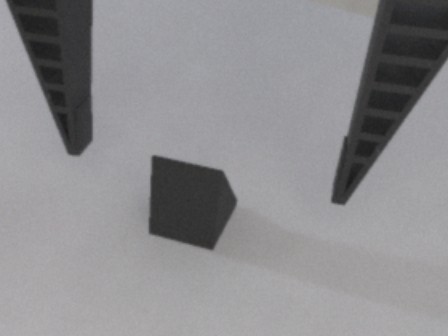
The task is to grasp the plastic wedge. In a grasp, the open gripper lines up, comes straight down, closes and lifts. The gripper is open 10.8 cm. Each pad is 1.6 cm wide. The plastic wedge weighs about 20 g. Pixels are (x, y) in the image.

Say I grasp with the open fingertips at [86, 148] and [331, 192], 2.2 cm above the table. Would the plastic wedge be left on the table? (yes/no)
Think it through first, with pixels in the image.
Way in: clear.
The fingers overlap it by 0.2 cm from their tips.
They meet a corner or a slope.
That's too steep for friction to hold.
Answer: yes
